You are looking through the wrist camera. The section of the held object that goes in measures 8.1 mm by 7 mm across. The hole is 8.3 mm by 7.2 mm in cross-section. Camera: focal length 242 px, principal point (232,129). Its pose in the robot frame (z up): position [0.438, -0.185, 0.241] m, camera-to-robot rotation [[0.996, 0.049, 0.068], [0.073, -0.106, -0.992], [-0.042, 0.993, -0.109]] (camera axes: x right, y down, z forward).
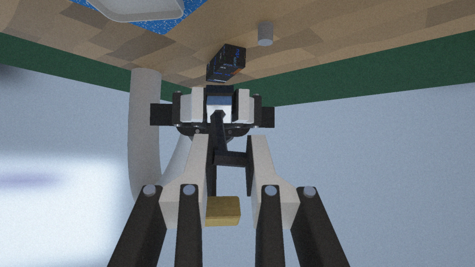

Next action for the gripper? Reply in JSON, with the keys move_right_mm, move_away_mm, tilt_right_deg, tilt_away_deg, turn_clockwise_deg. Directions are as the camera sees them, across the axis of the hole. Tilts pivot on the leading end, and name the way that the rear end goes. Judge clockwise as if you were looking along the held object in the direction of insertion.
{"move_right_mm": 1.7, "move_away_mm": 4.3, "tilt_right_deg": -6, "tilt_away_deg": 3, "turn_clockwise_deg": -12}
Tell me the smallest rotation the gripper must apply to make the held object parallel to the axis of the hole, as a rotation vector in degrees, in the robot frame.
[3, -4, 4]
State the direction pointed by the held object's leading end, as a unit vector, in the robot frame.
[-0.10, -0.72, -0.69]
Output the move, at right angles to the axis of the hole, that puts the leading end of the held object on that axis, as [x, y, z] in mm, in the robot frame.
[1.7, -3.2, 2.9]
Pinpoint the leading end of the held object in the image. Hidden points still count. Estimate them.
(216,116)
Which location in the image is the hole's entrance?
(219,114)
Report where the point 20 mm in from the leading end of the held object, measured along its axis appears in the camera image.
(218,136)
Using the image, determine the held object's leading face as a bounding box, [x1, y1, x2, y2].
[211, 112, 221, 120]
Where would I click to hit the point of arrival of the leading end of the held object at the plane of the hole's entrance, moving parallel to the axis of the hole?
(216,109)
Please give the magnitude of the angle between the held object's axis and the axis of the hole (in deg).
7°
